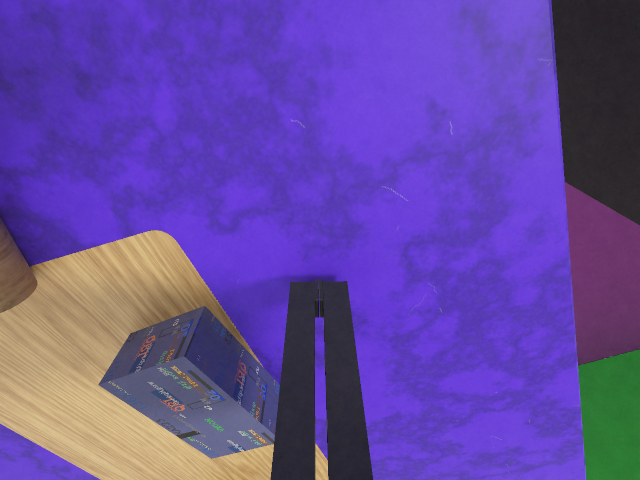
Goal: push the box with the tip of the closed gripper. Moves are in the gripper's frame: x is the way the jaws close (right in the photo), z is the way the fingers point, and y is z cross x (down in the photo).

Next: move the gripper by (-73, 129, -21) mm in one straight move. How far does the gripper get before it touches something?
About 60 mm
